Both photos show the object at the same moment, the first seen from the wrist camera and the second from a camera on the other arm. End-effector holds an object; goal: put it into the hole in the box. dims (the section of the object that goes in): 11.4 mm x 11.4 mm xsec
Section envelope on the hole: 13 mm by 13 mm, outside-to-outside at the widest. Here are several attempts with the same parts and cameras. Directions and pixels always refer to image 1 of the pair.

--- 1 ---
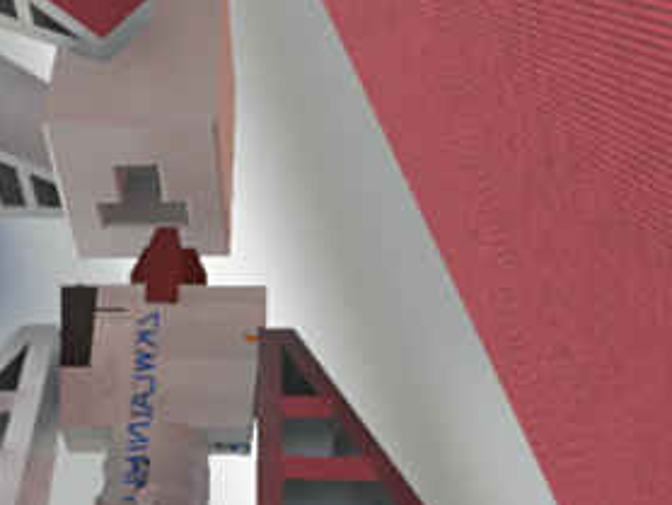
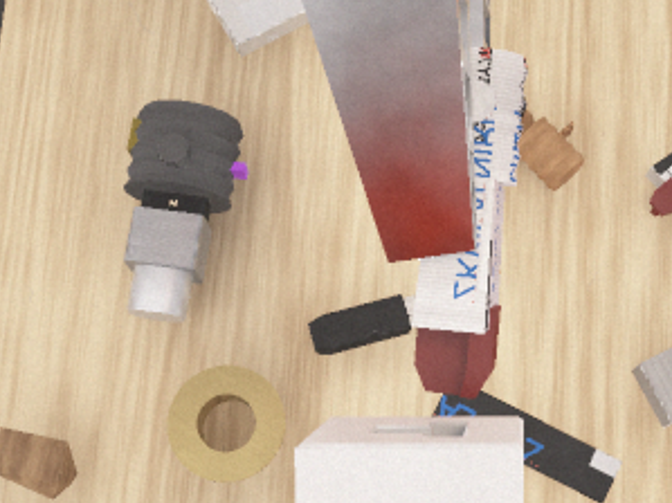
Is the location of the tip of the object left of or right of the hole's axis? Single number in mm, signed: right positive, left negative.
+5
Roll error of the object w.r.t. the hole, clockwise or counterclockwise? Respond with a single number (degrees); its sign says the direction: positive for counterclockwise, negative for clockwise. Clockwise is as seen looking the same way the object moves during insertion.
-2
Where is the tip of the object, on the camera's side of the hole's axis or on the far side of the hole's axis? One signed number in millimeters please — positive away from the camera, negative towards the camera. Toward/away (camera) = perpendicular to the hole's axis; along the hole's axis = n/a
+4
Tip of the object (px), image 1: (168, 241)
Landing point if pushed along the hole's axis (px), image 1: (170, 217)
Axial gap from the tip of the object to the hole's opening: 5 mm

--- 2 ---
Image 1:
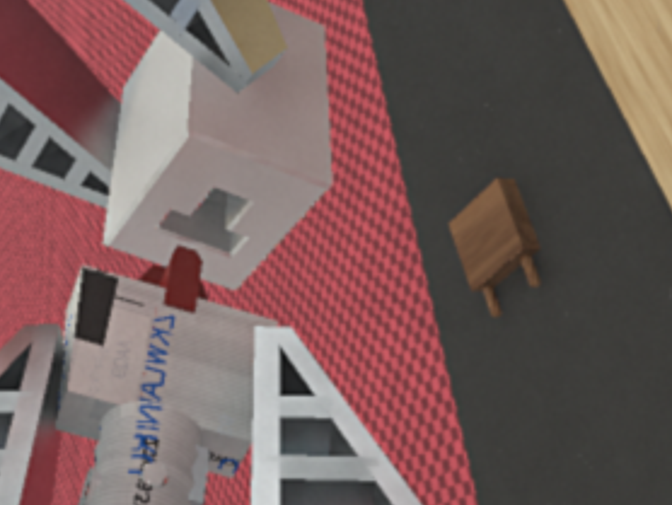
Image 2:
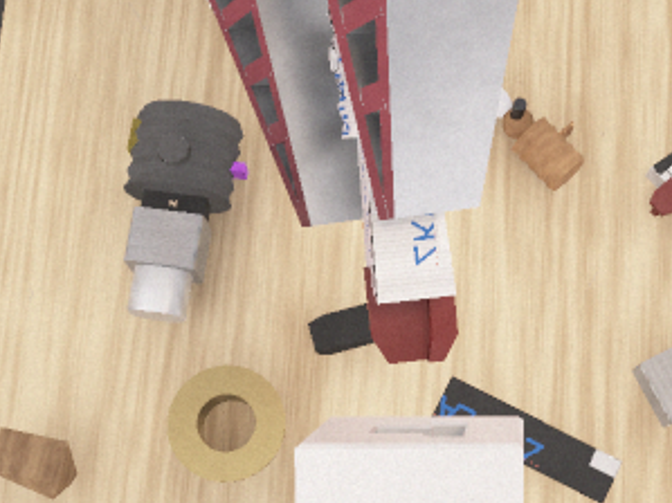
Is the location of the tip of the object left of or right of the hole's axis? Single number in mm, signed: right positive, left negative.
-5
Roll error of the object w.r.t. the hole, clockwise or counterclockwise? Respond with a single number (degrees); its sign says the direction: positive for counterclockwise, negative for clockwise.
+11
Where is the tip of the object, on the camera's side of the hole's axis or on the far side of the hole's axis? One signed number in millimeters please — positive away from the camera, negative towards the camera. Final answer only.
-2
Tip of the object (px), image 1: (179, 264)
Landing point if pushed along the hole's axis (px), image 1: (183, 209)
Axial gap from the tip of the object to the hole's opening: 11 mm

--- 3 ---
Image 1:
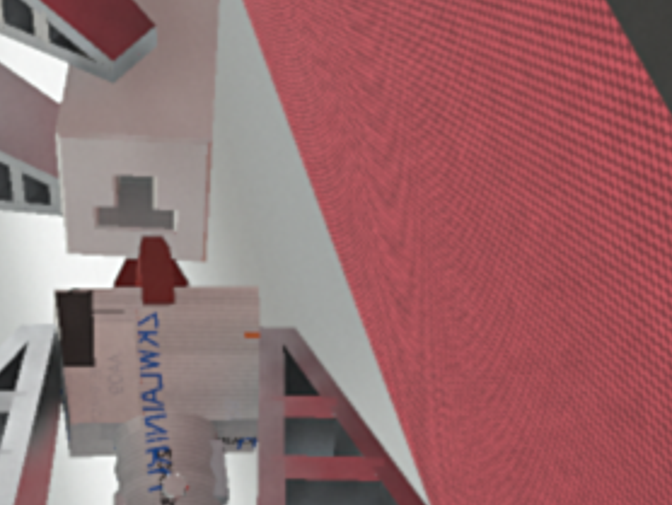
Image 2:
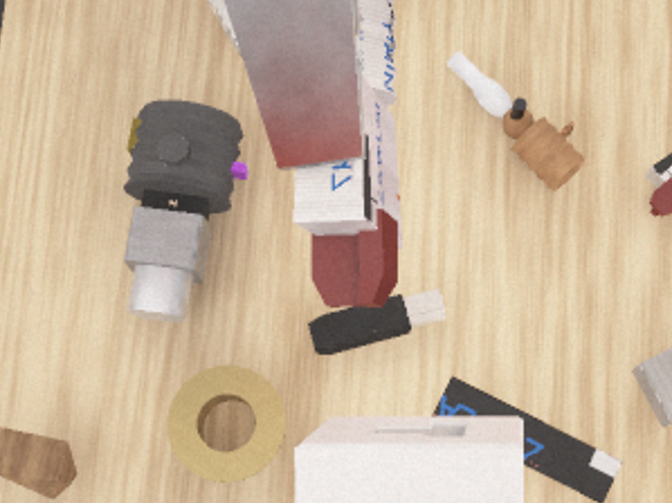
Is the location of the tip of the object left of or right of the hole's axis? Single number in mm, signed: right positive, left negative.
+3
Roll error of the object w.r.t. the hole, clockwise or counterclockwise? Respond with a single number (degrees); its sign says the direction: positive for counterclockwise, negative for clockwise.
-4
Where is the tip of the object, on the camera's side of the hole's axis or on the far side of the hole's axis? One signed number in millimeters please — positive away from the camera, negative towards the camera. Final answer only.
-10
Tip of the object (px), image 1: (150, 251)
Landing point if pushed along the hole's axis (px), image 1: (158, 164)
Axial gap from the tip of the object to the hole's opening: 18 mm
